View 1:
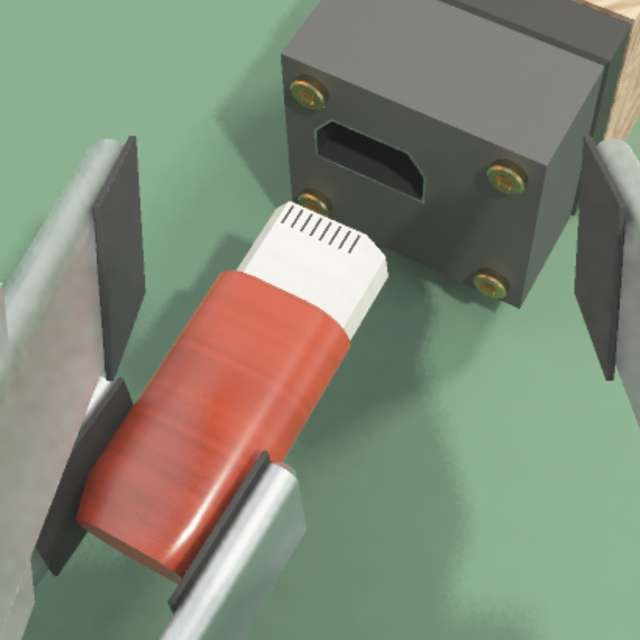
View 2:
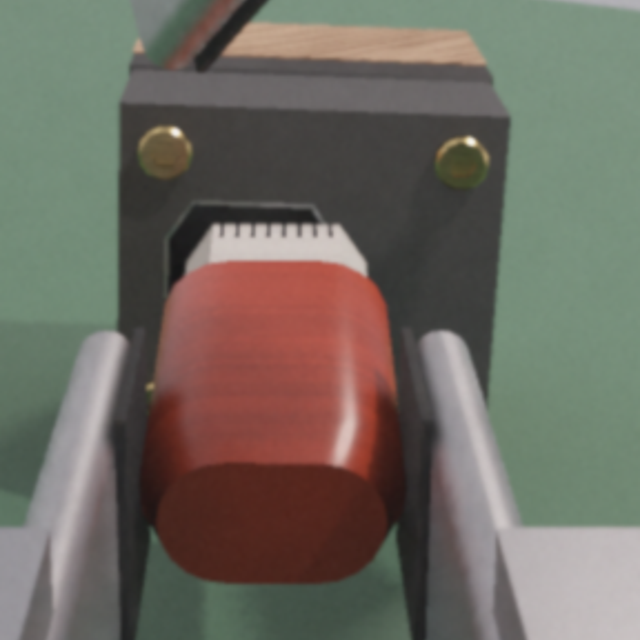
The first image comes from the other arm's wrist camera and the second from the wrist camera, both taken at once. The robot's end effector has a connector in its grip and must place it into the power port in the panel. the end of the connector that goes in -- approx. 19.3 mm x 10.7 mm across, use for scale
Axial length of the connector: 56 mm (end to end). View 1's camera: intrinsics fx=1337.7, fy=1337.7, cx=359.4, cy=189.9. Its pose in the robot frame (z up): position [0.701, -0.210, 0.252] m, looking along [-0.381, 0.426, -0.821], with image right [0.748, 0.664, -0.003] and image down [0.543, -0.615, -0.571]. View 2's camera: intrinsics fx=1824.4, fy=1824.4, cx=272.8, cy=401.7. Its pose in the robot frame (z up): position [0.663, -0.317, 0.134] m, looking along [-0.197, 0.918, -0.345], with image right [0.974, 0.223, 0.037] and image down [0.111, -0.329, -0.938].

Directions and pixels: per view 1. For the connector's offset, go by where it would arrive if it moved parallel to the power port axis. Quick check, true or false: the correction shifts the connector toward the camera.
False

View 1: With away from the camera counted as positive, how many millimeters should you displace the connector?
3.6 mm

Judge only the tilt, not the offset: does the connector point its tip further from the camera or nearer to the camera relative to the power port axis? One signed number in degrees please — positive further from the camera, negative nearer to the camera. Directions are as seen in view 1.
-6

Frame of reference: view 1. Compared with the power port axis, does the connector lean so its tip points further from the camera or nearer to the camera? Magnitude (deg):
nearer, 6°

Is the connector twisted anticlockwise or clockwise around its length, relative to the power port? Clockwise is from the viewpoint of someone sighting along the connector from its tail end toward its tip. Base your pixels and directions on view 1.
anticlockwise
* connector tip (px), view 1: (331, 234)
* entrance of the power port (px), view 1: (369, 157)
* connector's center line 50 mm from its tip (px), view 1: (155, 517)
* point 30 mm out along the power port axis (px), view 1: (275, 297)
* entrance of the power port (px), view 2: (251, 251)
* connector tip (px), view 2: (276, 270)
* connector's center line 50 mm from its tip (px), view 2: (272, 491)
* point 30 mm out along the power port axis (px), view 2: (248, 329)
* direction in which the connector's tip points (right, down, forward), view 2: [0.01, -0.44, 0.90]
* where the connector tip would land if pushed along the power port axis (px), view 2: (276, 229)
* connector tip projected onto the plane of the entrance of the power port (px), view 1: (385, 154)
